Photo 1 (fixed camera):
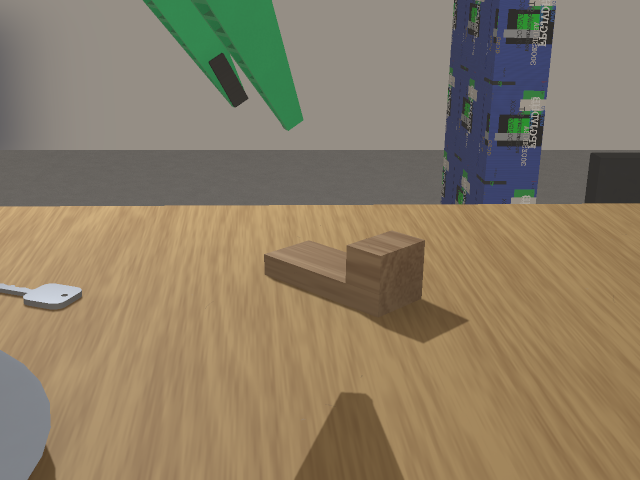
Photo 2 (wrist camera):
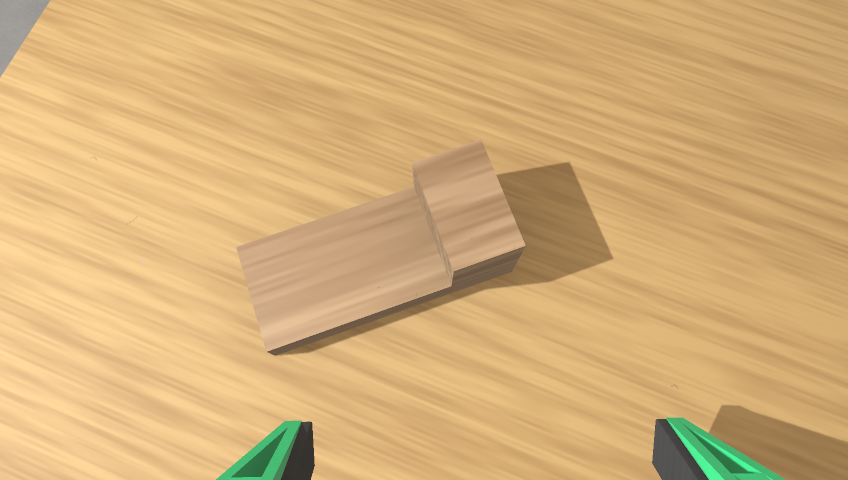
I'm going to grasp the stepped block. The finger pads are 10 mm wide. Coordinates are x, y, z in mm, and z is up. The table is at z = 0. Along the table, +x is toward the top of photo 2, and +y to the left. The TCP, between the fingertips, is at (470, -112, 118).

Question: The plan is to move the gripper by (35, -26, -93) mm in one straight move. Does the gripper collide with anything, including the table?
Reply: No.
